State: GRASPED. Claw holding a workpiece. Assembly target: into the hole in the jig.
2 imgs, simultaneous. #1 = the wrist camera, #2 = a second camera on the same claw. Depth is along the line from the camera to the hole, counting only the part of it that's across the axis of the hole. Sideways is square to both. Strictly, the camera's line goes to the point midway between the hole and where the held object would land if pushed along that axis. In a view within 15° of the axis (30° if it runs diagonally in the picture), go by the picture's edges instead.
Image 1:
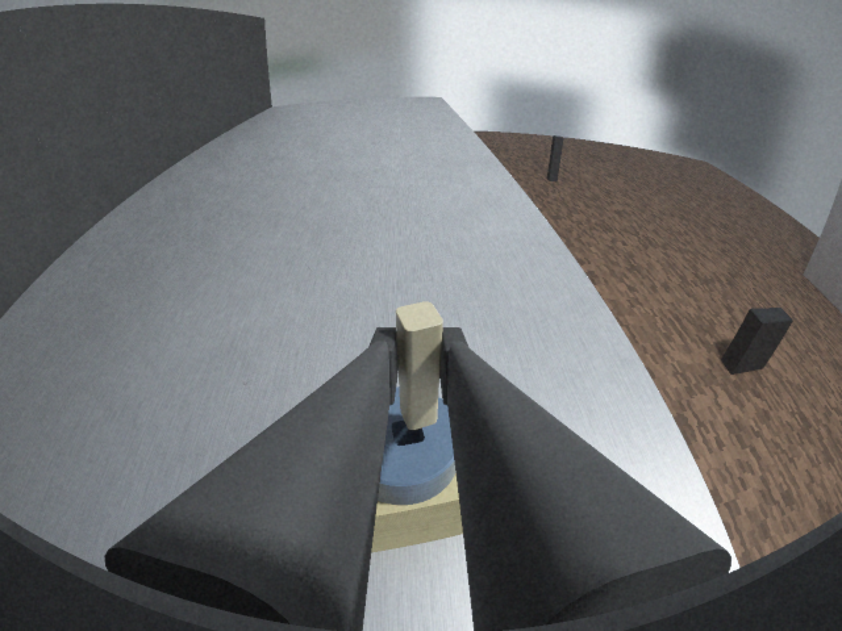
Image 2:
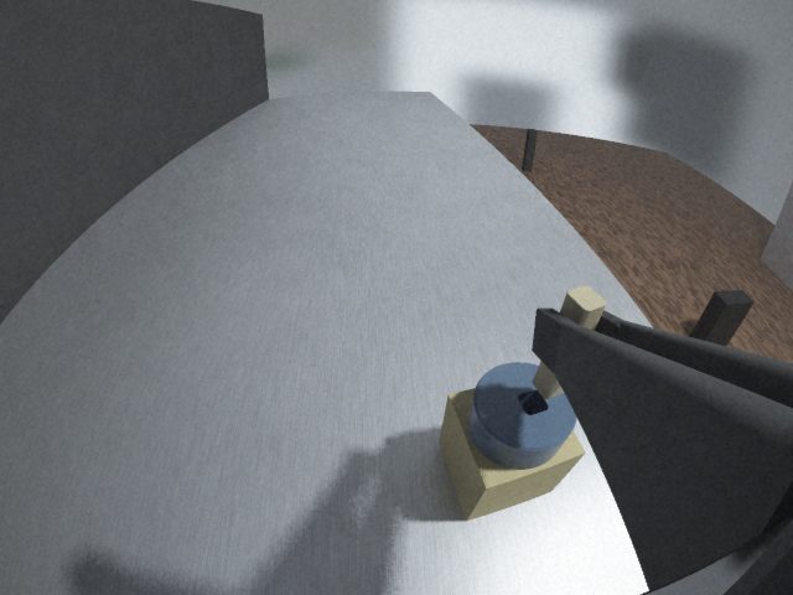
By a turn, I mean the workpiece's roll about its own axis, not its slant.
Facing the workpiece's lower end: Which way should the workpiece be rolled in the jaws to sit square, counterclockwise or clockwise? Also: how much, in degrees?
counterclockwise, 21 deg
